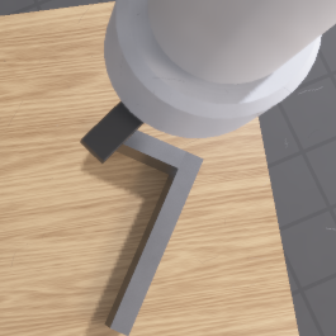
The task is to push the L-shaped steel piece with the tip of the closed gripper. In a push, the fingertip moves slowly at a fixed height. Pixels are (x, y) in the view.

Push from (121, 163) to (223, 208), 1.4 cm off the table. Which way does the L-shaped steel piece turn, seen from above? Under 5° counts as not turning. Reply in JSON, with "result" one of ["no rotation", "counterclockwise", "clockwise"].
{"result": "clockwise"}
